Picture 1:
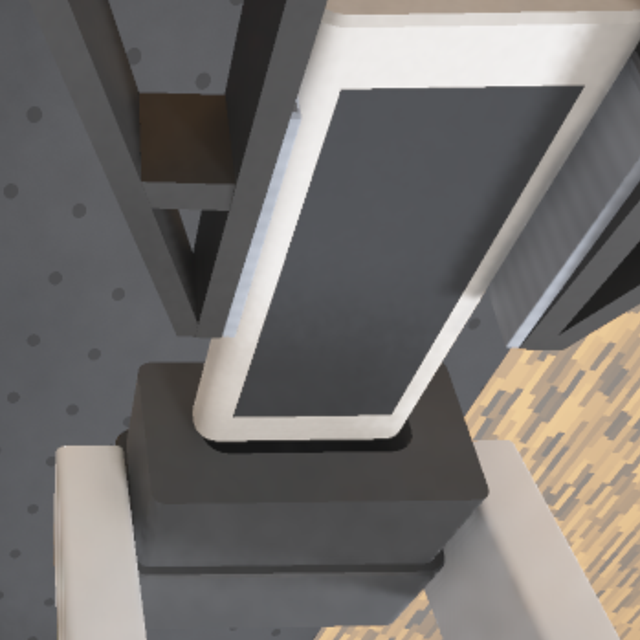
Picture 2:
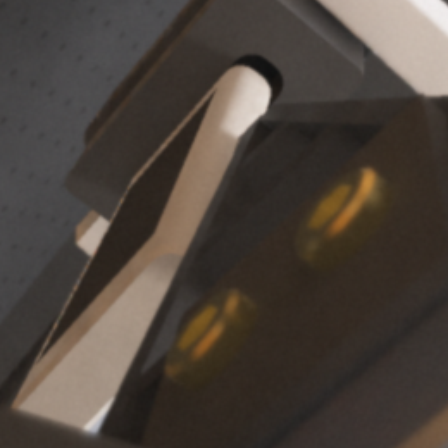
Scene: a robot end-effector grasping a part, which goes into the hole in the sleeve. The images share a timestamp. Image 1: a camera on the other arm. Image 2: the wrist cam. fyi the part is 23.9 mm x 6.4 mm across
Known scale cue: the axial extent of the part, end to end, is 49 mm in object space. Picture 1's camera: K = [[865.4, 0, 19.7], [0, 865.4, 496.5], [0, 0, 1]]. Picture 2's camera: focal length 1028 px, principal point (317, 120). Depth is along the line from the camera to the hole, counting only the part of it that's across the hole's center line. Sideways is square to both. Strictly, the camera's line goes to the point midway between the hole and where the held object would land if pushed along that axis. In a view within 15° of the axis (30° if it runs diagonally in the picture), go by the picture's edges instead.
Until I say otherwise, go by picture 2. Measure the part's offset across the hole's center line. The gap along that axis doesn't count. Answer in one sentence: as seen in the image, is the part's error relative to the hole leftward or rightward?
Its error is leftward.
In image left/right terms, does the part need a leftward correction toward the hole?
No
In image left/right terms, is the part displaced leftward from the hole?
Yes
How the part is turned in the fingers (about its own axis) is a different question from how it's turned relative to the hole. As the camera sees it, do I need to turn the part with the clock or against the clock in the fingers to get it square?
with
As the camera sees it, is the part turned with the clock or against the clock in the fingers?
against
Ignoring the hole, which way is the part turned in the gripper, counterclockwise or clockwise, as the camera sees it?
It's turned counterclockwise in the gripper.
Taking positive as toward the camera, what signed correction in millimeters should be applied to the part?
+1.2 mm
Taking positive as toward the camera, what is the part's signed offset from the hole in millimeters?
-1.2 mm
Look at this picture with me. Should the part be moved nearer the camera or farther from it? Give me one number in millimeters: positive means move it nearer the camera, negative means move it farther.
+1.2 mm
